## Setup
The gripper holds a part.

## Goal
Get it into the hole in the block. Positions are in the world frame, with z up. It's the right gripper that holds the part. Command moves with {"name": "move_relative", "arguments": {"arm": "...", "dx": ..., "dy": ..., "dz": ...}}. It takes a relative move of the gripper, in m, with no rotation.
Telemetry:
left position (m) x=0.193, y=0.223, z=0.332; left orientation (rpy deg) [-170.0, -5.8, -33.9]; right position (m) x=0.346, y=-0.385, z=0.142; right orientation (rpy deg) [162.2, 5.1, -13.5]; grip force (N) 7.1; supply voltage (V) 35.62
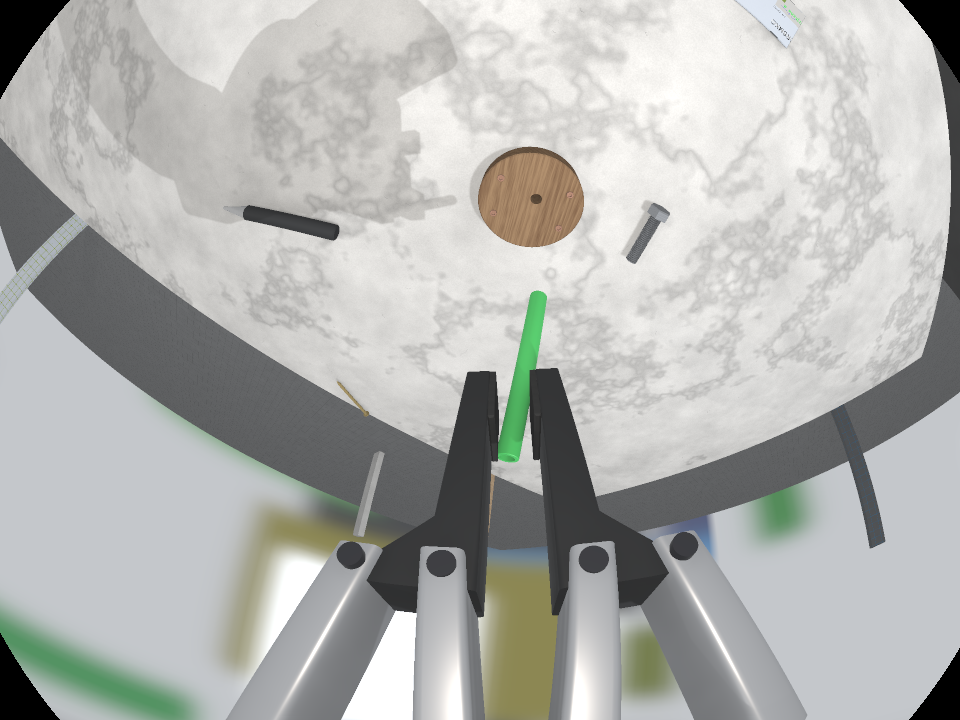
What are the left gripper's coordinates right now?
x=0.193, y=0.223, z=0.332

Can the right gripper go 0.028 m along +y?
{"name": "move_relative", "arguments": {"arm": "right", "dx": 0.000, "dy": 0.028, "dz": 0.000}}
